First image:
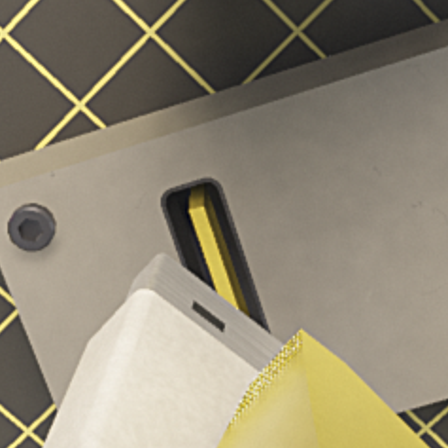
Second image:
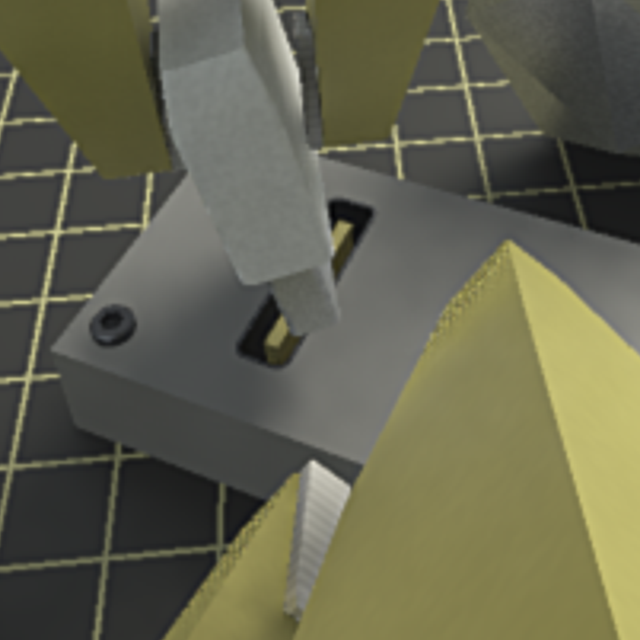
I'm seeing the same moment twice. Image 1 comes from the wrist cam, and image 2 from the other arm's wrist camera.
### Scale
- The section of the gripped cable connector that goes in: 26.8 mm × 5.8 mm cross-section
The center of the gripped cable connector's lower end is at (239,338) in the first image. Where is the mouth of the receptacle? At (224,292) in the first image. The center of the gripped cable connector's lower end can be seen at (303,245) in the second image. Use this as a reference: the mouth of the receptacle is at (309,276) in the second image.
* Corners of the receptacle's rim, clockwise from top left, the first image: (161,195), (214,178), (283,384), (233,399)
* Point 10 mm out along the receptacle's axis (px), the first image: (224,328)
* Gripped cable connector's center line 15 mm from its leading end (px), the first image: (223,424)
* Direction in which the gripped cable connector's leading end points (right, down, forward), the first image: [0.13, -0.38, 0.92]
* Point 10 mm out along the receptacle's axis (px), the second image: (303,221)
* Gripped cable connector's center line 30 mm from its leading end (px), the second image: (226,59)
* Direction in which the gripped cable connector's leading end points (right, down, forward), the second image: [0.22, 0.76, 0.61]
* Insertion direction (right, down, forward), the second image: [0.03, 0.79, 0.61]
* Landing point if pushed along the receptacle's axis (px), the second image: (309,292)
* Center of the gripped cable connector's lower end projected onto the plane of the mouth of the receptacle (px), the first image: (238,306)
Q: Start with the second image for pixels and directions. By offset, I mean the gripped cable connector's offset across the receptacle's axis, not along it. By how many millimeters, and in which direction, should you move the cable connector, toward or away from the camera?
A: 2.5 mm away from the camera
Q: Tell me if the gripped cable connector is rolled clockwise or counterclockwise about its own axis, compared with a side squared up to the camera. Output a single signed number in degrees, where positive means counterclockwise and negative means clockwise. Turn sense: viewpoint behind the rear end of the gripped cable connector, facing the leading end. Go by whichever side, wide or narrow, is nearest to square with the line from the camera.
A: -10
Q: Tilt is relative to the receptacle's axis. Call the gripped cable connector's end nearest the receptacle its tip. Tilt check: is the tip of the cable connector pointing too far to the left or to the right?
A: right
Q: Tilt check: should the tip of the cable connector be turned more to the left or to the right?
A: left
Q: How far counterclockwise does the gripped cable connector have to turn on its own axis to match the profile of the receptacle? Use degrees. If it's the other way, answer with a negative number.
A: -33
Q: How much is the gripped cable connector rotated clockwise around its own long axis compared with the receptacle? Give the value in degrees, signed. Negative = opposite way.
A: -33
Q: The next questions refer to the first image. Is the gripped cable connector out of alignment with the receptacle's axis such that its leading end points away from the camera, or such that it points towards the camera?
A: Towards
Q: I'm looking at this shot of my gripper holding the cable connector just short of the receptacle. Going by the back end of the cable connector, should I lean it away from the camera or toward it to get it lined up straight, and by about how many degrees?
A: Toward the camera, 8°
